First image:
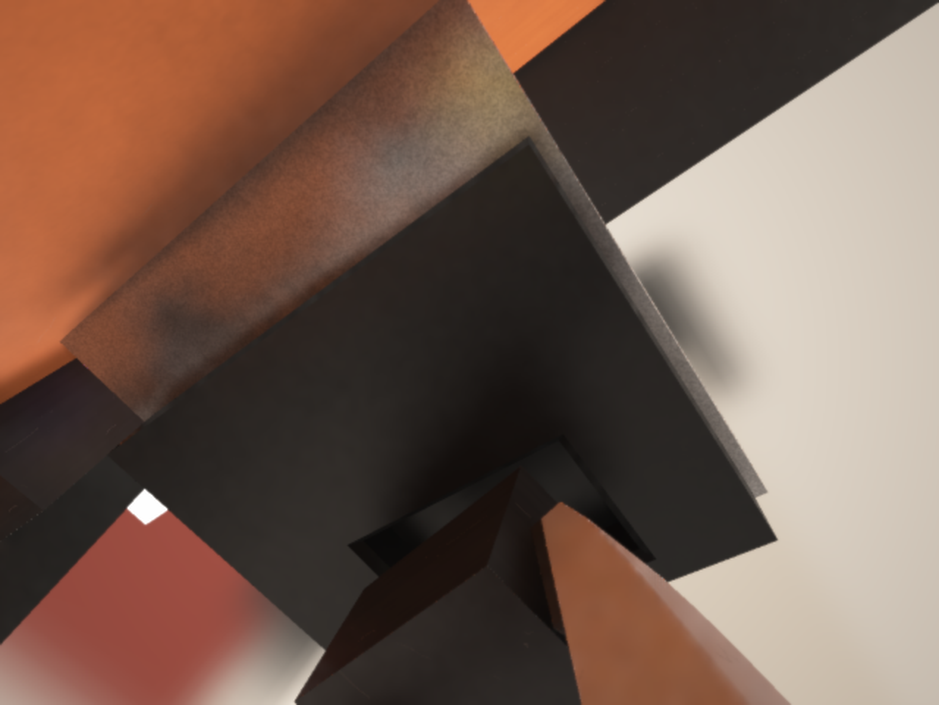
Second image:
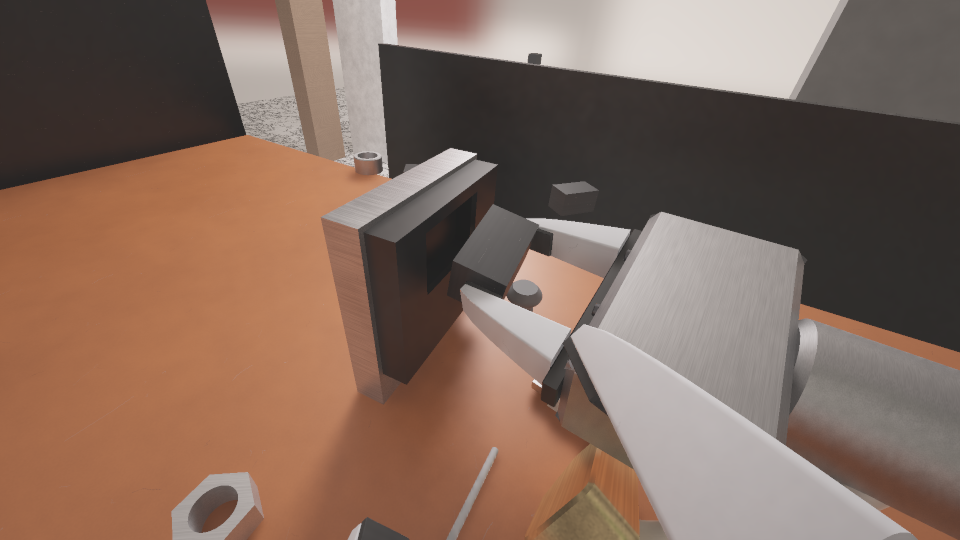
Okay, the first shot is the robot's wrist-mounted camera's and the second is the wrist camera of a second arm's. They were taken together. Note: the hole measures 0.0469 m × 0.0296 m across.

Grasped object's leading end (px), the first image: [486, 583]
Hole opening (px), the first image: [496, 551]
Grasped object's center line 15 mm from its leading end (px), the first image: [465, 648]
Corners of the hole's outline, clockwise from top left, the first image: [360, 547], [559, 447], [641, 556], [447, 635]
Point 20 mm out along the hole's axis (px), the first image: [490, 643]
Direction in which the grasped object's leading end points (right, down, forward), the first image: [0.26, -0.31, 0.92]
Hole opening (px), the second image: [453, 240]
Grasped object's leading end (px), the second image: [470, 248]
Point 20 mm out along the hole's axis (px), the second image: [490, 252]
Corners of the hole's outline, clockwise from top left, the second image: [428, 235], [475, 196], [472, 244], [429, 290]
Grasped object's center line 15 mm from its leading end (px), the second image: [497, 261]
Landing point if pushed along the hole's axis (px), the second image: [453, 243]
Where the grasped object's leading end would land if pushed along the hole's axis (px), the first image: [490, 546]
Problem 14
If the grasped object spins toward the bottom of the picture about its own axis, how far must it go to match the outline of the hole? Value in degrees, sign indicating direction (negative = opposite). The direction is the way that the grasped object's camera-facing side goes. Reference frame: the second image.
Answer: -12
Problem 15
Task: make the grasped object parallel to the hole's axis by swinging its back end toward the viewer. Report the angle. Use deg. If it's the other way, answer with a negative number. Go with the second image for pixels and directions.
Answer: +9
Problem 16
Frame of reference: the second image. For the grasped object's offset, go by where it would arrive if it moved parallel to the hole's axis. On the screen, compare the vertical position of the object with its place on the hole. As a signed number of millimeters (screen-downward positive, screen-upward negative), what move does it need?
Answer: -1 mm
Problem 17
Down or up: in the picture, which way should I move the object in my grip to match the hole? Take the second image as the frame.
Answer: up
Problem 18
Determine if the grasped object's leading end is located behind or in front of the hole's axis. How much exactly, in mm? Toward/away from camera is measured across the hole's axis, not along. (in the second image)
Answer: 1 mm behind
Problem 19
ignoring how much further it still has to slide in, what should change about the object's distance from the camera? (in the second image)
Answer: make it closer
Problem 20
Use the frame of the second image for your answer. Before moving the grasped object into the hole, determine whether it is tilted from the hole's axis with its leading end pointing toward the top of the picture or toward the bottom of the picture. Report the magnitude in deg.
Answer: 8° up
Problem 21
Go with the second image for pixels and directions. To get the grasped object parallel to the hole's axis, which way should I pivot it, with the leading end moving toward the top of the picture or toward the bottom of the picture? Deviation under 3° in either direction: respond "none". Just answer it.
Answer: Down
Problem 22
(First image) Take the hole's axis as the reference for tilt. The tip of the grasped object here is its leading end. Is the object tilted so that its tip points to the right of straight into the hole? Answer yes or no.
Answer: yes
